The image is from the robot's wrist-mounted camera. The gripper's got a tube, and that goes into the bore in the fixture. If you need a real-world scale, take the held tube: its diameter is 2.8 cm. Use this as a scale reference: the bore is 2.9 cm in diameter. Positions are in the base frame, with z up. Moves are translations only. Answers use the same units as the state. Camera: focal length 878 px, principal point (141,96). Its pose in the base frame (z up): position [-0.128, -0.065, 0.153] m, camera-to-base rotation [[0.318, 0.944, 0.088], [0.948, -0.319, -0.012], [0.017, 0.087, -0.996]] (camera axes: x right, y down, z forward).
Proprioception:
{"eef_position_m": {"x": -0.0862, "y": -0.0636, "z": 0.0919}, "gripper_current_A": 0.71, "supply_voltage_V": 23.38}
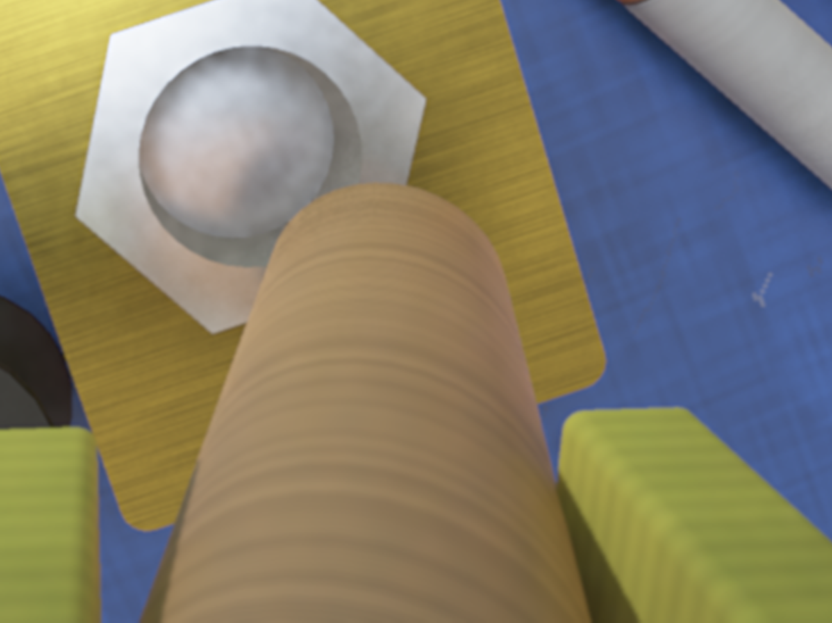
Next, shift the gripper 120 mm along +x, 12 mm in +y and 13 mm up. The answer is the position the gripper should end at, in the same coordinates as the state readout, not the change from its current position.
{"x": 0.0338, "y": -0.0516, "z": 0.1049}
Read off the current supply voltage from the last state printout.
23.38 V
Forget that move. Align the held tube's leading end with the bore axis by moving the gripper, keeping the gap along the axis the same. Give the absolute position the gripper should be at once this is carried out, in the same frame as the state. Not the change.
{"x": -0.1055, "y": -0.0731, "z": 0.0919}
